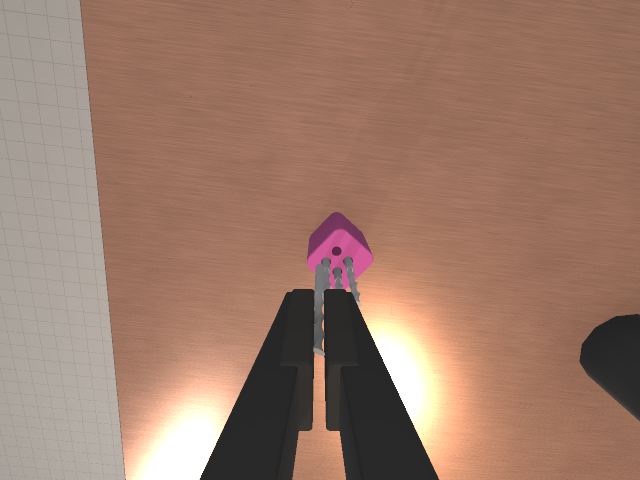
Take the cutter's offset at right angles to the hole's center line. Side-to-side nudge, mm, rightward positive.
10.3 mm
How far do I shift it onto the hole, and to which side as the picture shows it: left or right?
10.3 mm to the right
